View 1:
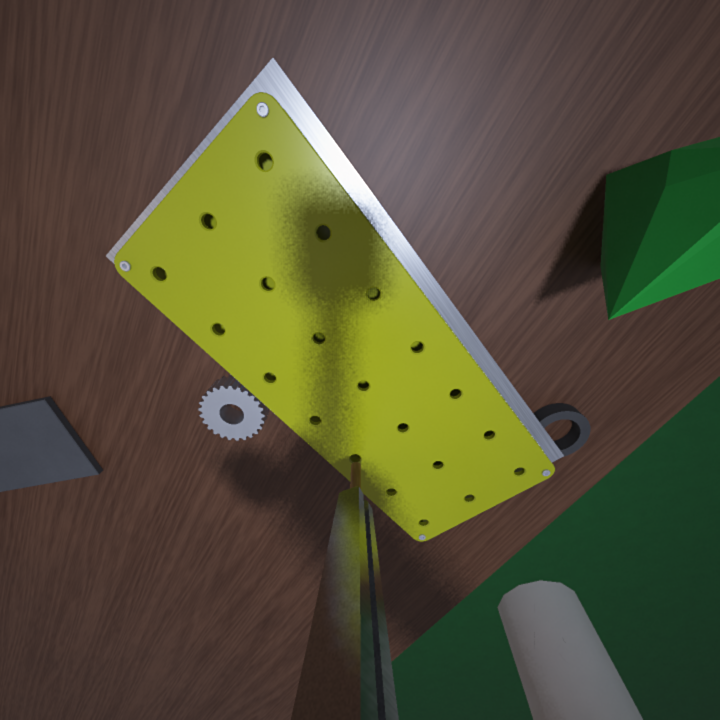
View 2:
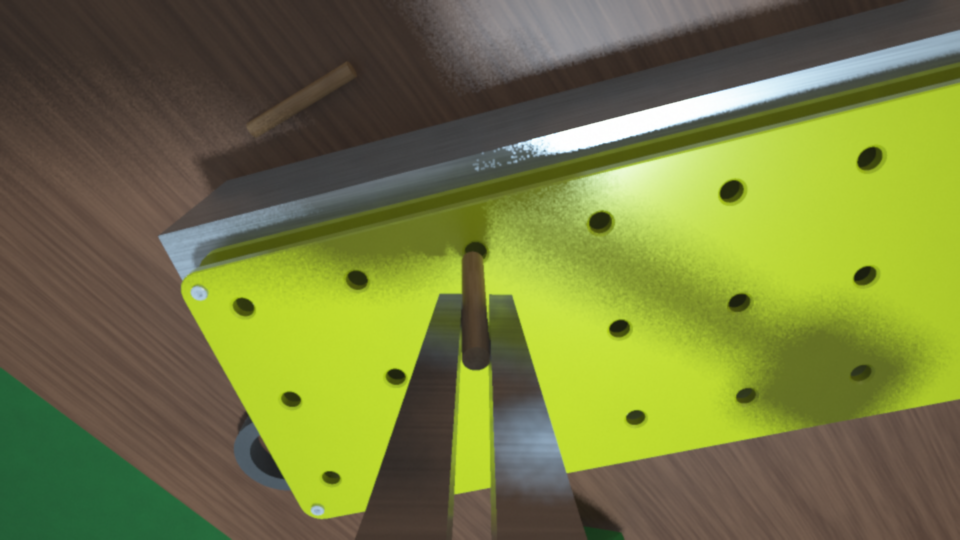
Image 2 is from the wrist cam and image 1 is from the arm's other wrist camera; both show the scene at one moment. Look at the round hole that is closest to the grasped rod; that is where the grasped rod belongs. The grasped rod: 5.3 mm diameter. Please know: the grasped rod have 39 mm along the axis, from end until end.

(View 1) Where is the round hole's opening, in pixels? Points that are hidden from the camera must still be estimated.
[355, 459]

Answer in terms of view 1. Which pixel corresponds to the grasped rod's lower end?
[356, 466]

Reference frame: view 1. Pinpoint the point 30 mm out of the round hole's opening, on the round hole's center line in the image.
[353, 505]

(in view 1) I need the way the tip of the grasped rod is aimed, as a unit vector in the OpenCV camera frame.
[0.01, -0.39, 0.92]

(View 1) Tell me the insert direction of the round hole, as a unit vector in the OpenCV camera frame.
[0.01, -0.43, 0.90]

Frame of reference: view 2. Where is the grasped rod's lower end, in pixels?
[472, 261]

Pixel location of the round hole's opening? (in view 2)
[475, 253]

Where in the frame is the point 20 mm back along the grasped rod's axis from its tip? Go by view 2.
[474, 304]

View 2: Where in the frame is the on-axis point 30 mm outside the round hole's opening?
[474, 315]

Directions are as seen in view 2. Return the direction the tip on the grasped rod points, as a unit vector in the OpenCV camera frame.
[-0.03, -0.47, 0.88]

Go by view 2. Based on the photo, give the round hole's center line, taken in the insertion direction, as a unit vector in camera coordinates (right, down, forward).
[0.00, -0.45, 0.89]

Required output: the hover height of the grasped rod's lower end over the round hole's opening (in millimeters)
4.5

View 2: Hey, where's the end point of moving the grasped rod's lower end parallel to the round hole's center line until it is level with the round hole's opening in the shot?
[472, 253]

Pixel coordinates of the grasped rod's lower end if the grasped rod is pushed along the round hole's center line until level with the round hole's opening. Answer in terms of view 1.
[356, 460]

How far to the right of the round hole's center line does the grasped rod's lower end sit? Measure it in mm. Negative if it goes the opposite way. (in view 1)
0.5

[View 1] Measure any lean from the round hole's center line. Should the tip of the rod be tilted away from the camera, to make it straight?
No

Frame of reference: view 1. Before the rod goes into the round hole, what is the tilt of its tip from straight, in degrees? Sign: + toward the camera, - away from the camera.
-2°

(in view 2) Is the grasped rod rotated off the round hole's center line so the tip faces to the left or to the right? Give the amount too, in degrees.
2 degrees left

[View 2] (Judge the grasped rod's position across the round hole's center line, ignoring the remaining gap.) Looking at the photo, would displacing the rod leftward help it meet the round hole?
No
